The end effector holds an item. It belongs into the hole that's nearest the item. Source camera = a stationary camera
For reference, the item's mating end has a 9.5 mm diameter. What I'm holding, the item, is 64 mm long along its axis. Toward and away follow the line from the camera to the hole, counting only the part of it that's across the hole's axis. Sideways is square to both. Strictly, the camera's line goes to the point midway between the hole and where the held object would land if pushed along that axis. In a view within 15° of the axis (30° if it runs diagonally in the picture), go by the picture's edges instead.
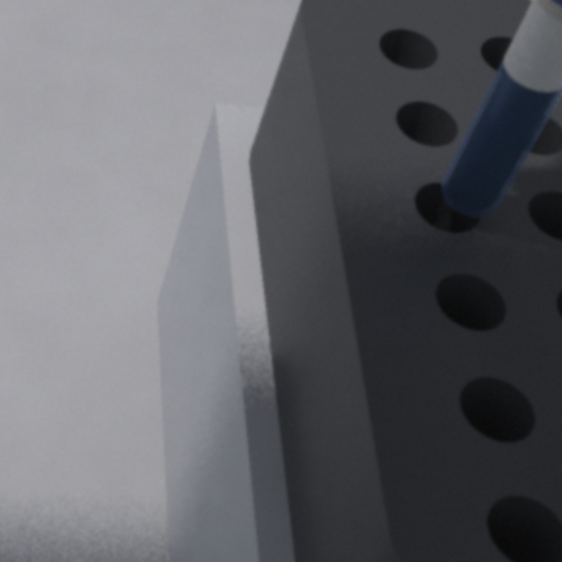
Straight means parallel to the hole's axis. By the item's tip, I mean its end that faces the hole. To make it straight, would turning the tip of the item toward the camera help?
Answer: Yes
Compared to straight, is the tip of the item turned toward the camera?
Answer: No
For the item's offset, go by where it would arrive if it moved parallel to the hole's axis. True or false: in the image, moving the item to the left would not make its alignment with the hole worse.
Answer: True
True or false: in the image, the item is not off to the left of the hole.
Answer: True
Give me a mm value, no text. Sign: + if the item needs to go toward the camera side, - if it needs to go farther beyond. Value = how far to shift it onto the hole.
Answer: 2.0
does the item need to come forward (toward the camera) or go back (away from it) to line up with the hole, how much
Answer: forward, 2.0 mm
